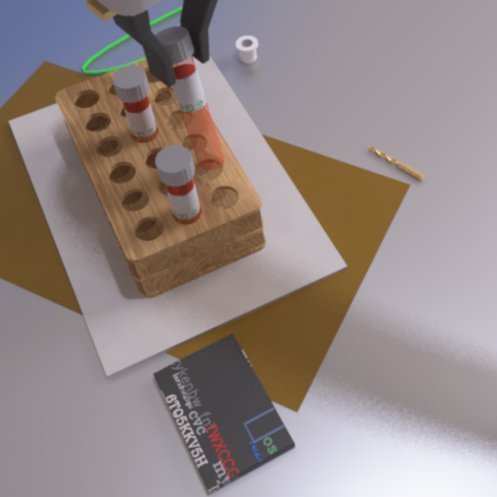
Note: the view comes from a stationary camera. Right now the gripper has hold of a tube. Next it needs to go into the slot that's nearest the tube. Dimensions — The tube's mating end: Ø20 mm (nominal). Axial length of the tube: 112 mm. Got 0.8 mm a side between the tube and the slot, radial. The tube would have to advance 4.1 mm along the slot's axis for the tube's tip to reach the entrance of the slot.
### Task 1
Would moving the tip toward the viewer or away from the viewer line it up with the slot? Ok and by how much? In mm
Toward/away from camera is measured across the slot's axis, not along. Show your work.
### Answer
Tip at (212, 162), slot at (208, 169)
Gap along the axis ≈ 4.1 mm
Pushed straight in, it lands at (212, 166)
Its miss has a component of 2.7 px away from the viewer
Scale that way ≈ 0.99 px/mm
Offset = 2.7 / 0.99 = 2.7 mm
So: toward, 2.7 mm

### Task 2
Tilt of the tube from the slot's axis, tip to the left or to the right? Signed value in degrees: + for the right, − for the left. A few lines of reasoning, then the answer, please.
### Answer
Tip at (212, 162)
50 mm back along its center line: (194, 110)
If it were straight, that would be at (203, 118)
The difference has a component of 7.0 px to the left
At about 1.39 px/mm, that's 7.0 / 1.39 = 5.0 mm
Its back end leans asin(5.0 / 50) = 6° that way, so its tip points to the right
So: 6

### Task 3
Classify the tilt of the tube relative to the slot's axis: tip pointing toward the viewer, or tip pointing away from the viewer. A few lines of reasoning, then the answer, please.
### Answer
If it were straight, the tube would be seen about 40° from end-on
It's seen about 54° from end-on
Its back end leans 54 - 40 = 14° away from the viewer, so its tip points toward the viewer
So: toward
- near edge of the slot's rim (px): (210, 180)
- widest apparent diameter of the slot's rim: 28 px
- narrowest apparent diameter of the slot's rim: 21 px
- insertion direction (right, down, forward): [0.05, 0.60, 0.80]
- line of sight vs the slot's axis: 40 degrees
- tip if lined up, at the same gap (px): (207, 166)
